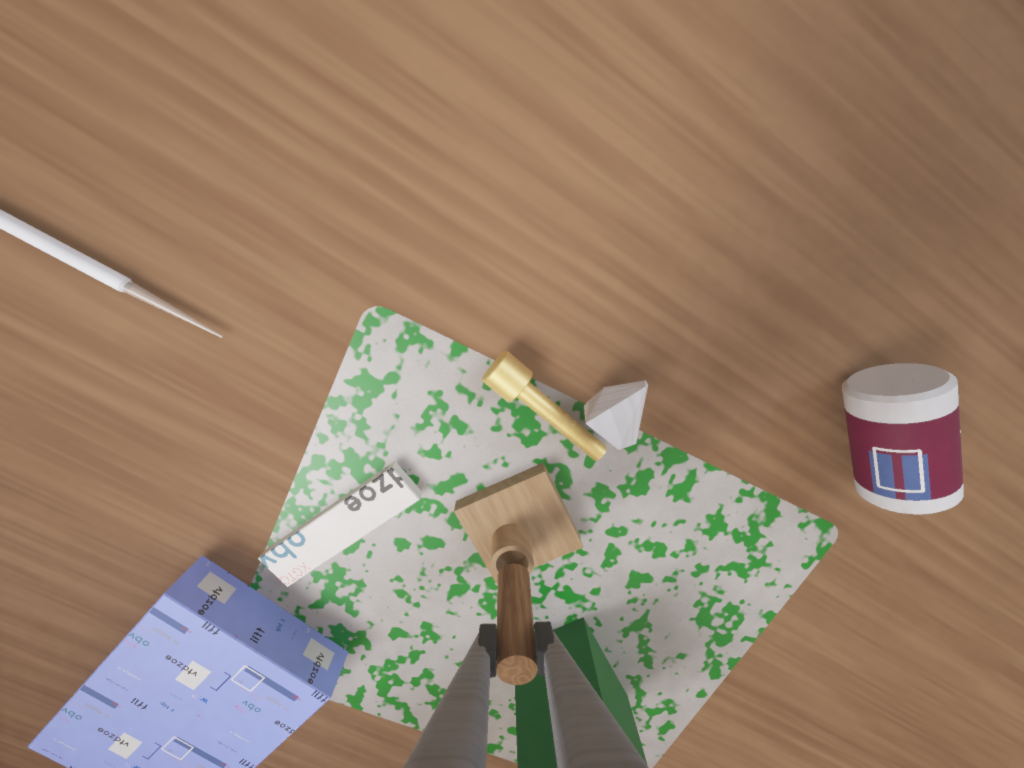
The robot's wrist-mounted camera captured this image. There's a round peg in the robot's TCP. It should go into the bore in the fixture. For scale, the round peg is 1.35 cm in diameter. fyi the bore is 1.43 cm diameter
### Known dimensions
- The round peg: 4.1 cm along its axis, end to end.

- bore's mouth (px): [512, 564]
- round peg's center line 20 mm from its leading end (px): [514, 616]
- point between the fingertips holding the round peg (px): [515, 633]
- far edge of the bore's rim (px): [512, 578]
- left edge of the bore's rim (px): [495, 565]
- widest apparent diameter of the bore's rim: 33 px
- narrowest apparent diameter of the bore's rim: 28 px
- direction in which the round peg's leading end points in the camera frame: [-0.02, -0.34, 0.94]
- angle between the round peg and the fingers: 21°
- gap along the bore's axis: 9 mm
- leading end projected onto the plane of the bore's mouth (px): [512, 562]
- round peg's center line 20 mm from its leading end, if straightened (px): [515, 614]
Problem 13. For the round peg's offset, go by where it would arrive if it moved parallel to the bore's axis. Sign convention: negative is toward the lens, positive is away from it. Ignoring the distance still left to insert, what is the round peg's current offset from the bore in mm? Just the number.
-1
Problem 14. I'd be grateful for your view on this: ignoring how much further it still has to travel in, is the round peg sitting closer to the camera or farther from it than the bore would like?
closer
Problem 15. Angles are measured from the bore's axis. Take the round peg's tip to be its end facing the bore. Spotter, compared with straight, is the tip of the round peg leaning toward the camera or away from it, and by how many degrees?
Toward the camera, 3°
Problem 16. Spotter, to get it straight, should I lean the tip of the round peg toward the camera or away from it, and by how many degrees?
Away from the camera, 3°
